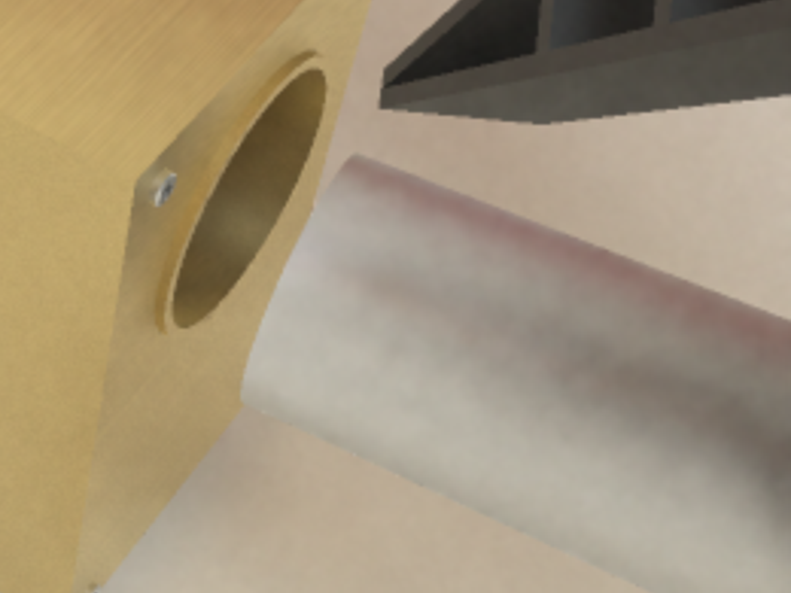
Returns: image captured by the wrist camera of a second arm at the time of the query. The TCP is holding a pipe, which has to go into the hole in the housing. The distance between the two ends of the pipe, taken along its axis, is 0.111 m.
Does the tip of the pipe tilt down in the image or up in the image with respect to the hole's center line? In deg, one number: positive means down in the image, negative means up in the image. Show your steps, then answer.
Tip at x=301, y=279
50 mm back along its center line: x=732, y=463
If it were straight, that would be at x=717, y=495
The difference has a component of 35.3 px up in the image
At about 9.24 px/mm, that's 35.3 / 9.24 = 3.8 mm
Its back end leans asin(3.8 / 50) = 4° that way, so its tip points down in the image
Final answer: 4

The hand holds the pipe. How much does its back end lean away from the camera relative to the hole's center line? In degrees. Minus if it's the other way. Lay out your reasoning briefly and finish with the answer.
If it were straight, the pipe would be seen about 79° from end-on
It's seen about 82° from end-on
Its back end leans 82 - 79 = 3° away from the camera, so its tip points toward the camera
Final answer: 3

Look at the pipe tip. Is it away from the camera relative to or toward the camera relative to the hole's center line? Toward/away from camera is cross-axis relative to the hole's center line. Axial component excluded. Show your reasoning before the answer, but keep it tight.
Tip at x=301, y=279, hole at x=250, y=201
Gap along the axis ≈ 11.6 mm
Pushed straight in, it lands at x=218, y=236
Its miss has a component of 11.5 px toward the camera
Scale that way ≈ 1.94 px/mm
Offset = 11.5 / 1.94 = 5.9 mm
Final answer: toward

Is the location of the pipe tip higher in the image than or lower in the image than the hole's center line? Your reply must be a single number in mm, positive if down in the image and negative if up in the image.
5.9
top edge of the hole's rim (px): x=322, y=71
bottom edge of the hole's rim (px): x=181, y=328
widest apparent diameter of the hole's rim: 294 px
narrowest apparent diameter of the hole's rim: 71 px
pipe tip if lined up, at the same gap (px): x=333, y=242
